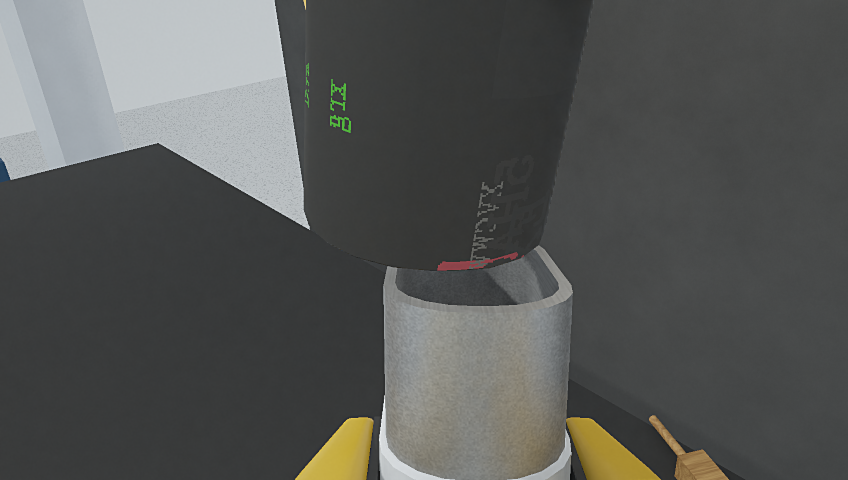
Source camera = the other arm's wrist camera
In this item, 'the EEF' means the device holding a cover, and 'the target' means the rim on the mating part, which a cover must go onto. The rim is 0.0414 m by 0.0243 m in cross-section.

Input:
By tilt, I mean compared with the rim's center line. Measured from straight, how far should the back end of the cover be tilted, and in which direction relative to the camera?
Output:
16°, away from the camera
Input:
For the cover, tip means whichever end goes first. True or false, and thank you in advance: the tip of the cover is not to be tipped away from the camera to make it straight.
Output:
True
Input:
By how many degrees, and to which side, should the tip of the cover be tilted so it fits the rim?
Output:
6° to the right
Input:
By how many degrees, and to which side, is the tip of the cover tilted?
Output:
6° to the left
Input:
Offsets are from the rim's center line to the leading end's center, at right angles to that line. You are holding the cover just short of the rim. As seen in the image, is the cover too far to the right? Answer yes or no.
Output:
No
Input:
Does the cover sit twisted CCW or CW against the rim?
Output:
It sits twisted 9° CCW.
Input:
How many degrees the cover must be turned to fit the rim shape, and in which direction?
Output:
9° clockwise
